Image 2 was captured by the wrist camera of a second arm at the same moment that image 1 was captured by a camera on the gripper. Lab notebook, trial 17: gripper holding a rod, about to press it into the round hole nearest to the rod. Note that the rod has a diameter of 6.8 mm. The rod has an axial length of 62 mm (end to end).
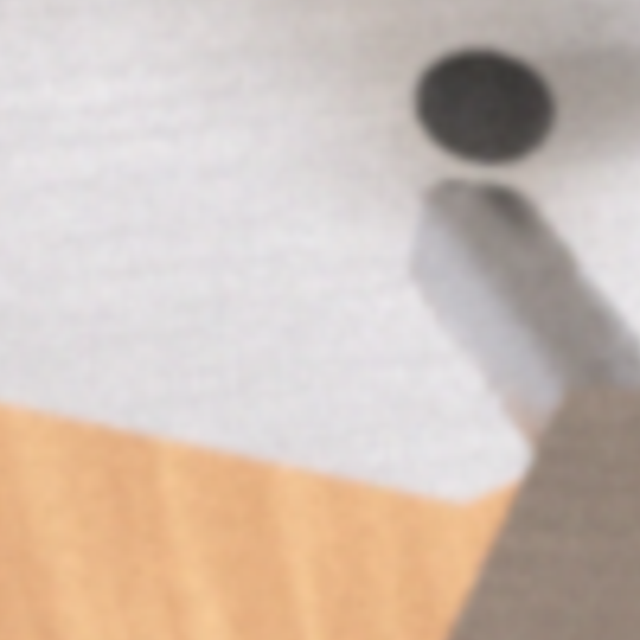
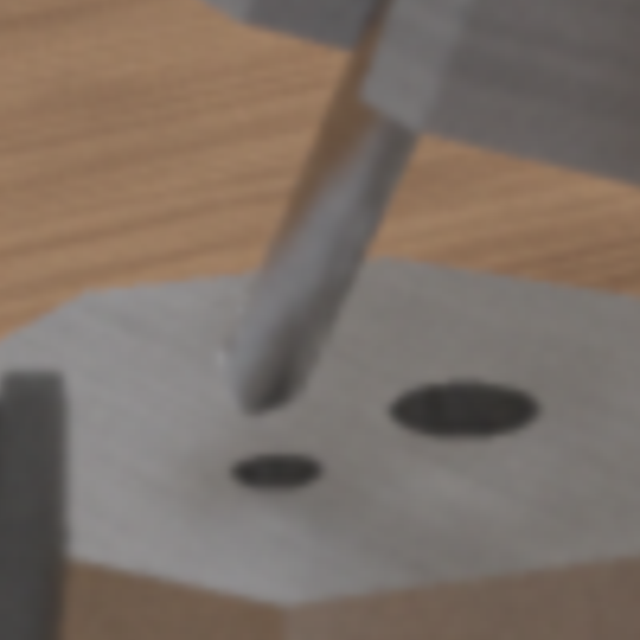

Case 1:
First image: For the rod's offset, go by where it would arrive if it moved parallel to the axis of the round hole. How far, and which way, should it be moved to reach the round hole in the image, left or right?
0.8 mm right
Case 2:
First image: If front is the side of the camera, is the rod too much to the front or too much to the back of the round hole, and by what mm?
Too much to the back, 1.7 mm.
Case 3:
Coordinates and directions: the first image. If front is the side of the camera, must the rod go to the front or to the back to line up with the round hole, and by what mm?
To the front, 1.7 mm.
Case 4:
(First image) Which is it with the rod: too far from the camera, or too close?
Too far from the camera, 1.7 mm.
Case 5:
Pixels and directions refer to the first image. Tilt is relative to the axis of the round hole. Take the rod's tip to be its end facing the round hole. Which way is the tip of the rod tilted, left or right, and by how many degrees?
Left, 32 degrees
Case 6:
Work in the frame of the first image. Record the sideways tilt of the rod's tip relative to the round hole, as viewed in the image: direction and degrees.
Left, 32°
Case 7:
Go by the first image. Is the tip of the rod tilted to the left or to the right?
The tip is tilted to the left.
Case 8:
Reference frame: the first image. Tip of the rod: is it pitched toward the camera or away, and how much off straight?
Away, 13°
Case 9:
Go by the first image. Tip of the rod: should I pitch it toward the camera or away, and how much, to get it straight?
Toward, 13°
